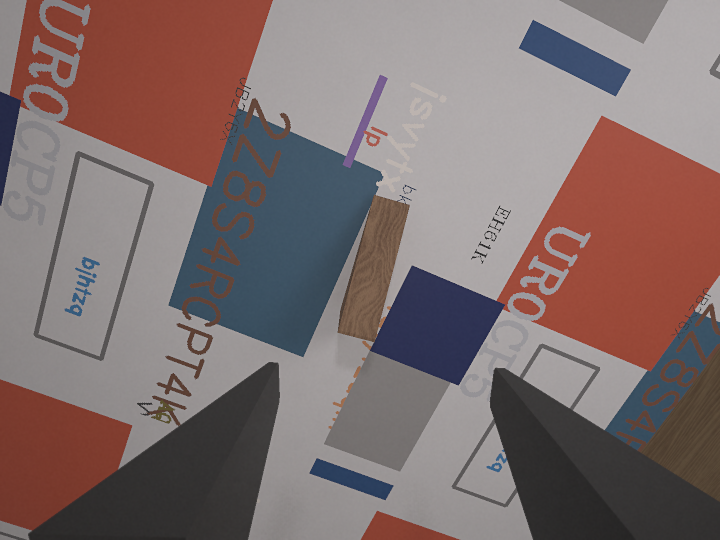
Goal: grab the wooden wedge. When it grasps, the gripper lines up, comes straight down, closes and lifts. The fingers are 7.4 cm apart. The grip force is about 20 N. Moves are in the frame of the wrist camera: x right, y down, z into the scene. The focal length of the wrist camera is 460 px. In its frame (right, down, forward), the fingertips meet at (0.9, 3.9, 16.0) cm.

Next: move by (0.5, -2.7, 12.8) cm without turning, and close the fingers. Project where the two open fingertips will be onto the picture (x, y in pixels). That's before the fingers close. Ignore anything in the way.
(322, 288) and (440, 291)

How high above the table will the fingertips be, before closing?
0.7 cm

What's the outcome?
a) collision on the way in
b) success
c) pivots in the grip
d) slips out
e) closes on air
b
